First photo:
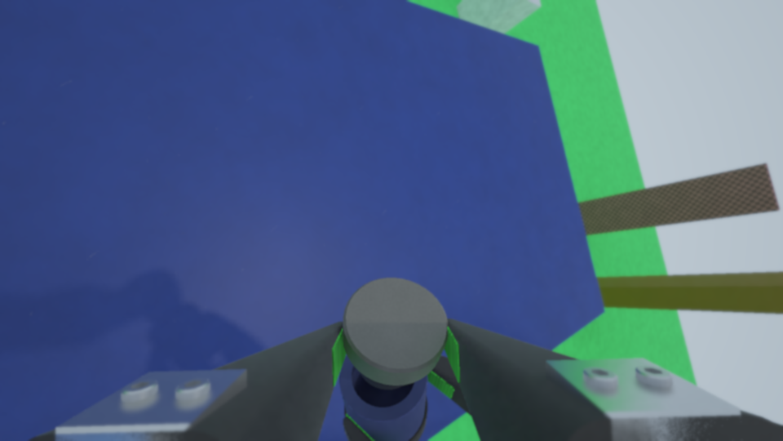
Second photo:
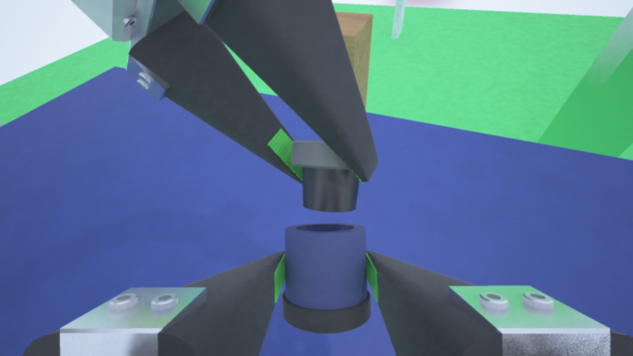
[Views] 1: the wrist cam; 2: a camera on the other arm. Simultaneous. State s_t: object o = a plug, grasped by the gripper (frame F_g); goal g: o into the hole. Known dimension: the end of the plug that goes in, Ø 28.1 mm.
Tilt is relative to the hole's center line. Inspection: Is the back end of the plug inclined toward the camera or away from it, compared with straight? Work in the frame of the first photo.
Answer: The back end is inclined 3.0° toward the camera.
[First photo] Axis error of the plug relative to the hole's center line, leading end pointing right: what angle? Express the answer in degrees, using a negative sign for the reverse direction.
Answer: -8.8
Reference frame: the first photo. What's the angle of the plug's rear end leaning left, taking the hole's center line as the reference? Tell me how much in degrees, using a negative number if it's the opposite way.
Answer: -8.8
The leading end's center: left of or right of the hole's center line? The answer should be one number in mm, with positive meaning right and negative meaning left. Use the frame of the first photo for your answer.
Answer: 2
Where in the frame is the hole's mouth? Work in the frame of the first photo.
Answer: (383, 373)
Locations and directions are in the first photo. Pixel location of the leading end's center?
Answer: (386, 358)
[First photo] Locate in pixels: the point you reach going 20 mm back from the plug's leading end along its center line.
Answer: (392, 333)
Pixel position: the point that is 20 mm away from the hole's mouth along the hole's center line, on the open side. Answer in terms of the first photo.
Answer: (381, 349)
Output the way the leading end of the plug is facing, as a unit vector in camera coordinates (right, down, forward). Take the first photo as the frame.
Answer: [-0.13, 0.75, 0.65]
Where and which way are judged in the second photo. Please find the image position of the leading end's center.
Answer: (329, 206)
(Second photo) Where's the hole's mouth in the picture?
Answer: (325, 227)
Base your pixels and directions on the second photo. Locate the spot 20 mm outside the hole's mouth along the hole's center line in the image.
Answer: (324, 186)
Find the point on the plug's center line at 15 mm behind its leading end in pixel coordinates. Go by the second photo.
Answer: (330, 176)
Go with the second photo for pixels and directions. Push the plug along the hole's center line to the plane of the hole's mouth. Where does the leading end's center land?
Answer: (329, 227)
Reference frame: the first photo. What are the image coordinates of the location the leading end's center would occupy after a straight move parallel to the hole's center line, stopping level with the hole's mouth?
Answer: (387, 369)
